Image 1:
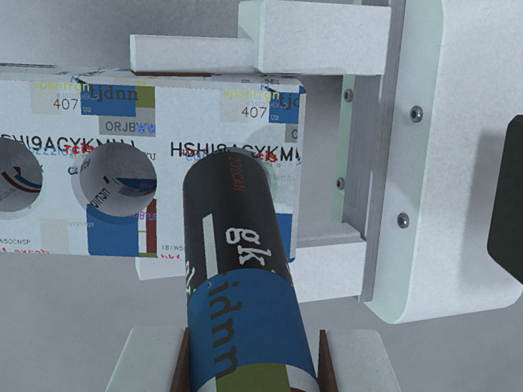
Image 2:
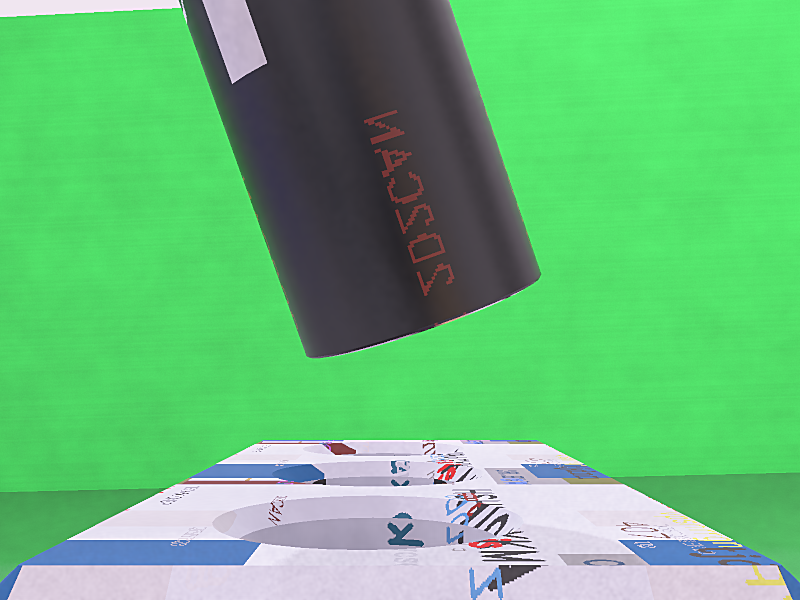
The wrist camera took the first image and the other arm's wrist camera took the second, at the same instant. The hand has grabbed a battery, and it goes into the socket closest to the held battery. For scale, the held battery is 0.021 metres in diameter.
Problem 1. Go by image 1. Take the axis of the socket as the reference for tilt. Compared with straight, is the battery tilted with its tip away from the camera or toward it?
It's tilted with its tip toward the camera.
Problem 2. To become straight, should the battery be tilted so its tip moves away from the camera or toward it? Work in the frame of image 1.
It should be tilted so its tip moves away from the camera.
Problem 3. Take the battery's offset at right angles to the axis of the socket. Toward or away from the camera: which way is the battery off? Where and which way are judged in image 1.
Toward the camera
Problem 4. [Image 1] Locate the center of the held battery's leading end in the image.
(225, 186)
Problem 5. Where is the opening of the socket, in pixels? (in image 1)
(232, 186)
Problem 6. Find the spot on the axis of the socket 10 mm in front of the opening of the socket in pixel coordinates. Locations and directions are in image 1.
(230, 197)
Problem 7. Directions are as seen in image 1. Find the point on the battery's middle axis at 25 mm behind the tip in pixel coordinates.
(235, 255)
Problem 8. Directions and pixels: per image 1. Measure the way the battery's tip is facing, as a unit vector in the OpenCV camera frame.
[-0.13, -0.59, 0.79]
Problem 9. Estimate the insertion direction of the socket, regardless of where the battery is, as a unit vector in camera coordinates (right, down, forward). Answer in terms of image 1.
[0.00, -0.29, 0.96]
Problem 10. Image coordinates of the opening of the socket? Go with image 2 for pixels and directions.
(368, 517)
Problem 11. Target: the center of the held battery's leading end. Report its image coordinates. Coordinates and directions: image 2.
(424, 317)
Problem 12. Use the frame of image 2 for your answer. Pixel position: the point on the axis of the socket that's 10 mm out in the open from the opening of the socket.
(369, 396)
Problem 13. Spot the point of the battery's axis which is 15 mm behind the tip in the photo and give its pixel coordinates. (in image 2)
(365, 149)
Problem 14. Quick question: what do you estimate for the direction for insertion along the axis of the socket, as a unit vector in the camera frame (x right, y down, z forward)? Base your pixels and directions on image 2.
[0.00, 1.00, -0.08]
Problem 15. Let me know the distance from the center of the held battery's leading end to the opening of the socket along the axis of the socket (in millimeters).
16.6 mm
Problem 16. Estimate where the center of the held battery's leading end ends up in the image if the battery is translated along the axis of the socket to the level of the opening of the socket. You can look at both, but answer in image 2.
(424, 516)
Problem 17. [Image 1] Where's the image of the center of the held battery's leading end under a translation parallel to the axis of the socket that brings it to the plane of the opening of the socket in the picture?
(229, 170)
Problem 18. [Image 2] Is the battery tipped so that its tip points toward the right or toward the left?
Its tip points toward the right.
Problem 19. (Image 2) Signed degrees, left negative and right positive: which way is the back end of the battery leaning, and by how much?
-19°
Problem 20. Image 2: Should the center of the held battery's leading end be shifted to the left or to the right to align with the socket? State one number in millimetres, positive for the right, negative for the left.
-4.6
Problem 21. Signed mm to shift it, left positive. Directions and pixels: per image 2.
4.6 mm
